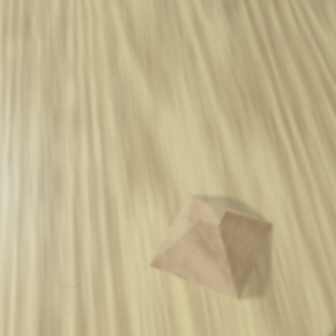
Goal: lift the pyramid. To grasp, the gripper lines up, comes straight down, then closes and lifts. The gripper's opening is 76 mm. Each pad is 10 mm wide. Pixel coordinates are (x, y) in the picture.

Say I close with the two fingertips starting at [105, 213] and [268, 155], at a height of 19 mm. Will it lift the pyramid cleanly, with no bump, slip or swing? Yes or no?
No
